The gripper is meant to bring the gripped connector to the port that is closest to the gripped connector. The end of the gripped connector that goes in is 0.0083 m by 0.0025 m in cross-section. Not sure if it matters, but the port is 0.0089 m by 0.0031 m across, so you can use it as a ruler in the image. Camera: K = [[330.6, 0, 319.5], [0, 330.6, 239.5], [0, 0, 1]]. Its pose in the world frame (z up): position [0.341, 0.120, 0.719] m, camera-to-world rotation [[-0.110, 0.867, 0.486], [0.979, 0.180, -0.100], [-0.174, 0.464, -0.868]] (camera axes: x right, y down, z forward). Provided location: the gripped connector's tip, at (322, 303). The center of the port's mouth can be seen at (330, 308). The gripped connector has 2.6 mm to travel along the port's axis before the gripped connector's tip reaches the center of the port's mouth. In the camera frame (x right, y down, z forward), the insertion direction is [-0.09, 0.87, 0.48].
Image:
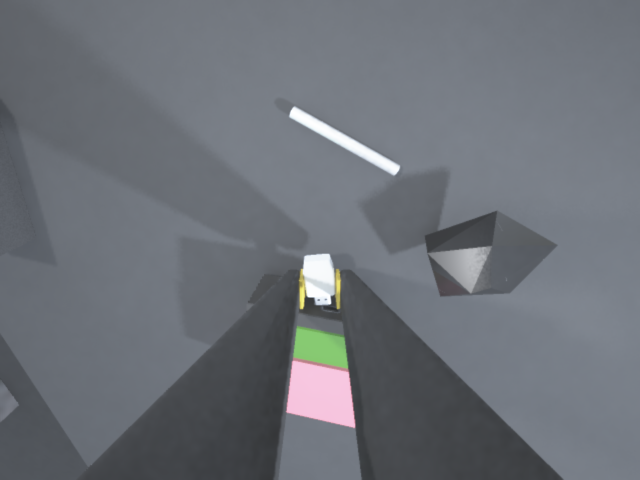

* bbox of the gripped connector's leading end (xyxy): [314, 301, 331, 305]
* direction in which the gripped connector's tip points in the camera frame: [0.11, 0.88, 0.47]
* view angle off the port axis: 50°
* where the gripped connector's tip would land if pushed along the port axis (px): (322, 307)
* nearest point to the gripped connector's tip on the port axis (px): (331, 304)
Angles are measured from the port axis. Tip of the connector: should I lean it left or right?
Left.
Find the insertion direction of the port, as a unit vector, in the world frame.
[1.00, 0.02, 0.00]
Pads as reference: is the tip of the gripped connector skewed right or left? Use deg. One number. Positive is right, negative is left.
+6
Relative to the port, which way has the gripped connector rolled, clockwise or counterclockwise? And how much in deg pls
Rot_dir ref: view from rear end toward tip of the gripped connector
10° counterclockwise
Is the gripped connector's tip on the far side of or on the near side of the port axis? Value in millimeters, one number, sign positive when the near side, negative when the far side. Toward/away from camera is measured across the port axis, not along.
-0.2
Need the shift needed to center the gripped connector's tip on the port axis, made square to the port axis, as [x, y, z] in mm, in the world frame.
[-0.1, 4.3, -0.1]
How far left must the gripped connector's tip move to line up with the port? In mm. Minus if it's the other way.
-4.3
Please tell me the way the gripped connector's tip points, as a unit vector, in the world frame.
[0.98, 0.22, -0.01]
